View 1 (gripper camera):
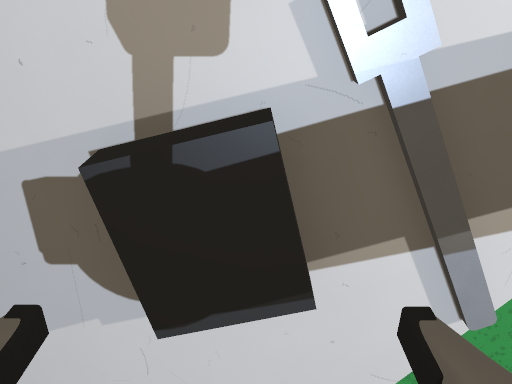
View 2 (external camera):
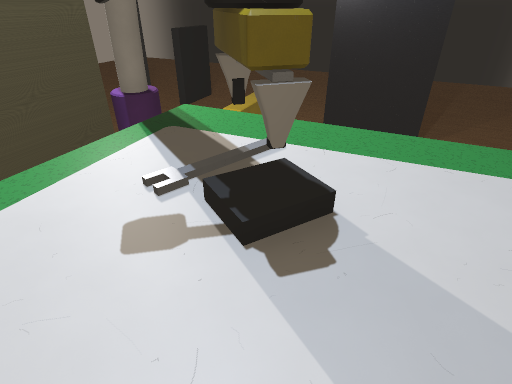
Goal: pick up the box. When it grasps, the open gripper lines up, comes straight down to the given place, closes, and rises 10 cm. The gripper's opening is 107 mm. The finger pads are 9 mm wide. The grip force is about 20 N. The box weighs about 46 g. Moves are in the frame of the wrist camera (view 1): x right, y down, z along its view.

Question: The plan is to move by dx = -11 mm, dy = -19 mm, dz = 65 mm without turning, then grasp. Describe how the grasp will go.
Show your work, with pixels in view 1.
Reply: Open fingertips: (96, 233) and (324, 234)
Their height above the table: 14 mm
Way in: clear.
The fingers overlap it by 10 mm from their tips.
Width at the pads: 86 mm
Once gripped, the pads press on it about 15° from head-on.
Weight: about 46 g
Center of mass: (210, 231), 1 mm horizontally from the middle of where it's gripped
The pads can hold that.
Answer: It's held firmly, and lifts cleanly.

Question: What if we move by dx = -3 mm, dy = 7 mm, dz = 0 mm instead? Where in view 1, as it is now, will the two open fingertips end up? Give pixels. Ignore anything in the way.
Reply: (35, 341) and (388, 343)

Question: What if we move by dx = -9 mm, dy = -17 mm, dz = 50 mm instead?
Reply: (86, 243) and (334, 244)

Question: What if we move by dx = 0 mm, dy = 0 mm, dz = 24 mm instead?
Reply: (81, 297) and (374, 299)
